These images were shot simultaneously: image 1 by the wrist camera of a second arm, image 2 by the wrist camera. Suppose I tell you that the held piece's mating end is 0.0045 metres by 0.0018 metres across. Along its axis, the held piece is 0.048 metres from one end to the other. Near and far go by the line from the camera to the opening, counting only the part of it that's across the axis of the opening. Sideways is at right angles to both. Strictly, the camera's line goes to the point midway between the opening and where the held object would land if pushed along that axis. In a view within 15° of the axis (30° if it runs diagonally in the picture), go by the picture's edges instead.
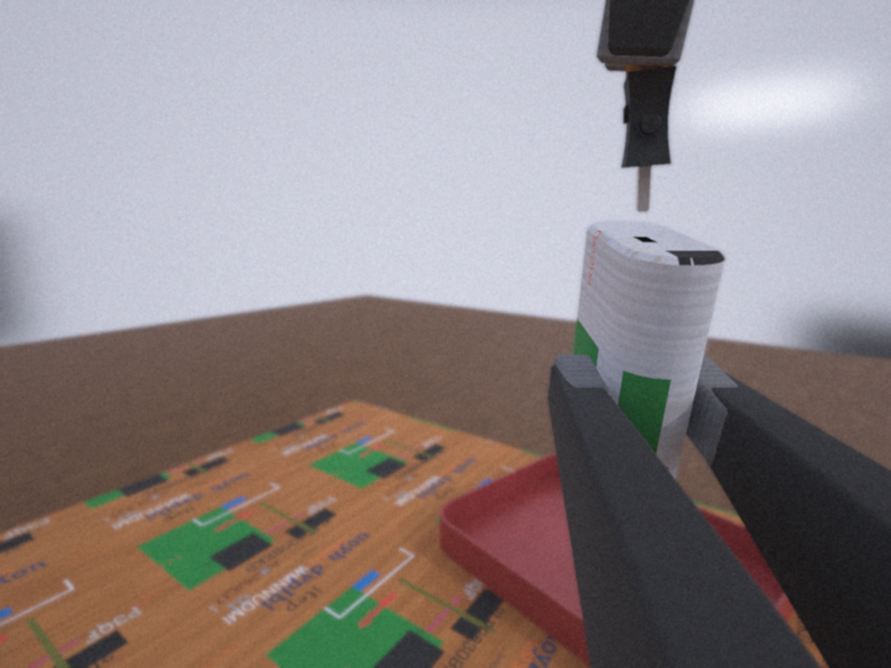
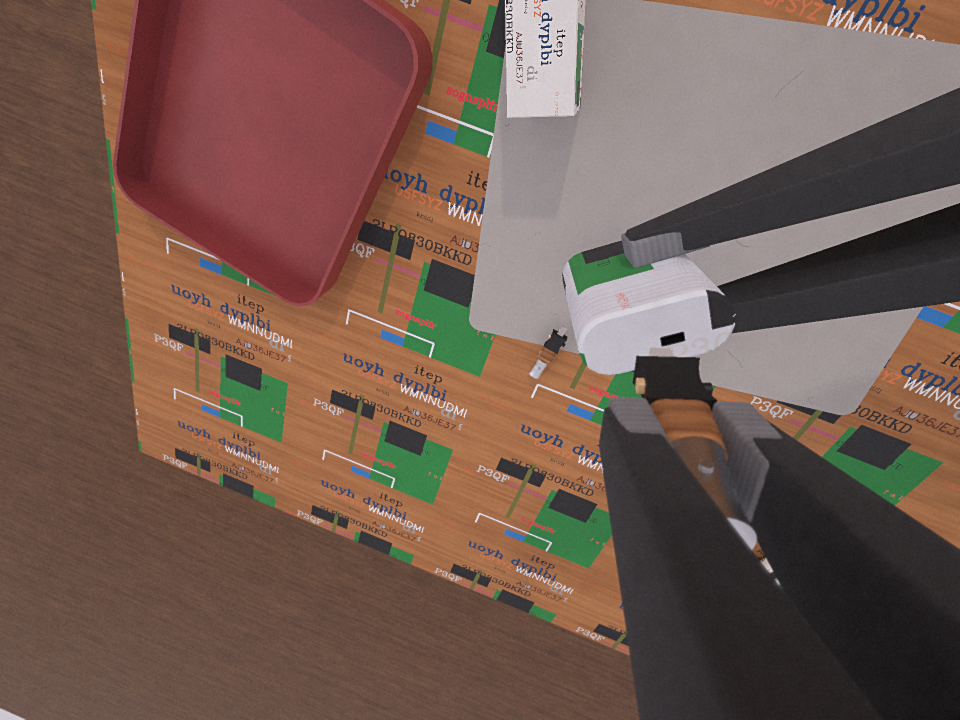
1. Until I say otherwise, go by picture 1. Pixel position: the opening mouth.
(645, 239)
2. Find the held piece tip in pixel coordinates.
(642, 211)
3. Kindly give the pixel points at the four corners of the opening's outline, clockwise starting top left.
(632, 236), (646, 236), (658, 242), (643, 242)
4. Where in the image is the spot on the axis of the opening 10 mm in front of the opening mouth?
(655, 176)
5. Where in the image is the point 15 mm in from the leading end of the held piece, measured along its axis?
(646, 115)
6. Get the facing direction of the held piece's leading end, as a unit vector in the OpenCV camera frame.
[0.08, 0.95, 0.30]
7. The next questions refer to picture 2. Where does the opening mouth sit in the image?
(672, 339)
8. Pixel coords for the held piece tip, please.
(659, 351)
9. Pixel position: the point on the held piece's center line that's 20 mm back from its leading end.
(677, 410)
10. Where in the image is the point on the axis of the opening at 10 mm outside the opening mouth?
(685, 360)
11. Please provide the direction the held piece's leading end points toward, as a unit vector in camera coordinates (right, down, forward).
[0.12, -0.56, 0.82]
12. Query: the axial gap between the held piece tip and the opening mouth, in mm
4.1
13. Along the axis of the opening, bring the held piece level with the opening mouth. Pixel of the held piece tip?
(655, 342)
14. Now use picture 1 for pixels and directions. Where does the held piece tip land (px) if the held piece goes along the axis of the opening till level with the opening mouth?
(638, 235)
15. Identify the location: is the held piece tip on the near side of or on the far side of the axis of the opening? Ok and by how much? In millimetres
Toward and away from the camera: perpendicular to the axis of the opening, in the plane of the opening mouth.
3.6 mm to the far side
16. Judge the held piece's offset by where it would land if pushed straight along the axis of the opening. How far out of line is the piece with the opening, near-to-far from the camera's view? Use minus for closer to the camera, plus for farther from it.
+3.6 mm
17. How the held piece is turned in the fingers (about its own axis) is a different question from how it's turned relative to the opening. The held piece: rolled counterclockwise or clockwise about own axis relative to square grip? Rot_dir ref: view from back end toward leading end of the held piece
counterclockwise
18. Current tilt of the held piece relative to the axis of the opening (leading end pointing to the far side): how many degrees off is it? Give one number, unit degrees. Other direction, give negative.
-3
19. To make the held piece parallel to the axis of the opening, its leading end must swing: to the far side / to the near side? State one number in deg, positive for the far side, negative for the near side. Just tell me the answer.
3
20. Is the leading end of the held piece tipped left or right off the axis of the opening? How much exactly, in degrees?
6° right
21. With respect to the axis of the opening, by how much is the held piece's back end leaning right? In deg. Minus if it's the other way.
-6
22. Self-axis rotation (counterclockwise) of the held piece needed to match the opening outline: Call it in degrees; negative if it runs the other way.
16
